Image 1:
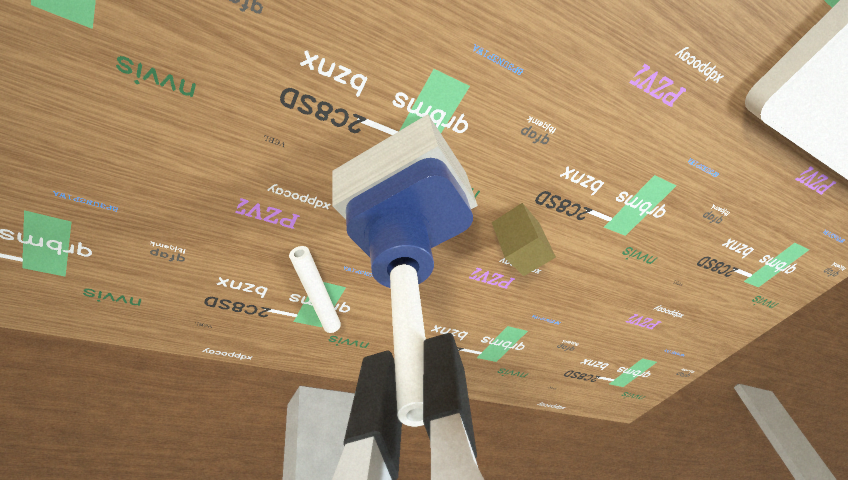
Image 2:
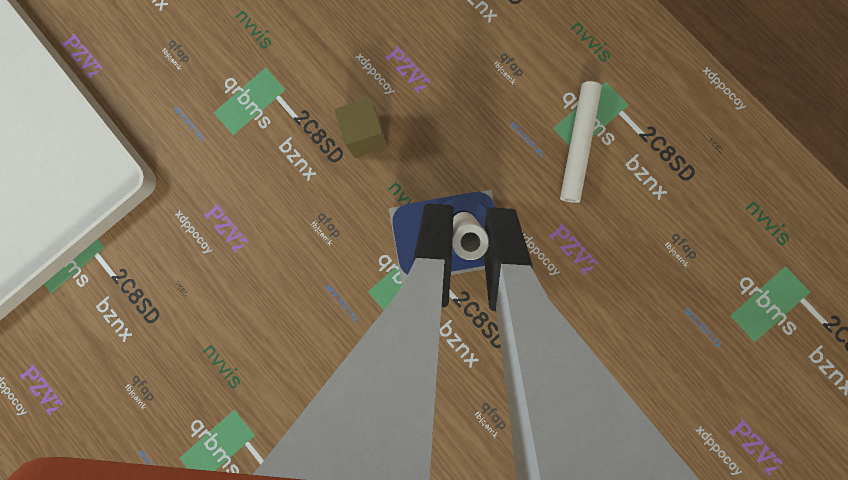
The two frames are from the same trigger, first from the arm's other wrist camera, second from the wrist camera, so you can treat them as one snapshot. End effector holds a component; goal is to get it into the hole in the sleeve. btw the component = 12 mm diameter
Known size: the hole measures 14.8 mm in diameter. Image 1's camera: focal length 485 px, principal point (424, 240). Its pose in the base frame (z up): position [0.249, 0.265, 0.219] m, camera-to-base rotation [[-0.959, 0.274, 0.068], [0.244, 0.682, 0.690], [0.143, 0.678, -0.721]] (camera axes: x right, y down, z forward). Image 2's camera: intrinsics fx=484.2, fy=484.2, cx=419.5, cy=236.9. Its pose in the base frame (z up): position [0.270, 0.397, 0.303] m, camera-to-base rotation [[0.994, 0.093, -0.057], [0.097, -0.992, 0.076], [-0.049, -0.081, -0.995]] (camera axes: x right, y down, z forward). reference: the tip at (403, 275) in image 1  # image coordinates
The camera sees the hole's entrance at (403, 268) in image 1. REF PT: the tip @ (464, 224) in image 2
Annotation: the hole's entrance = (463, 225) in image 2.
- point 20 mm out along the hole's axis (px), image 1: (408, 302)
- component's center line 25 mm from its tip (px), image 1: (407, 313)
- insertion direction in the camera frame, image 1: [-0.14, -0.68, 0.72]
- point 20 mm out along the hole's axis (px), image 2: (464, 220)
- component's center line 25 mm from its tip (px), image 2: (465, 229)
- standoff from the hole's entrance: 4 mm
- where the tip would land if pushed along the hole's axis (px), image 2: (463, 225)
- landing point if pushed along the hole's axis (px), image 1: (402, 268)
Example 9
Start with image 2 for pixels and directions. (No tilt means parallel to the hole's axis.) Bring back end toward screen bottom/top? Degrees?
Toward screen top, 11°
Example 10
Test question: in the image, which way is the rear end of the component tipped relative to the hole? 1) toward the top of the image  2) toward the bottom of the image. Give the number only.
2
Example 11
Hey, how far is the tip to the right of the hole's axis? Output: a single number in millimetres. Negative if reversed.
0
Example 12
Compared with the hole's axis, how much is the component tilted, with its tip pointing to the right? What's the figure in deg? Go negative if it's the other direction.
1
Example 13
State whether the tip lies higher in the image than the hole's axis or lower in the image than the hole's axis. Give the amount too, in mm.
0 mm
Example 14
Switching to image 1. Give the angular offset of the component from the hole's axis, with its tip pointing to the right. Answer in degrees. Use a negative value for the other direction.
2
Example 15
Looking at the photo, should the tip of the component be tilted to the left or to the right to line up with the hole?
To the left.
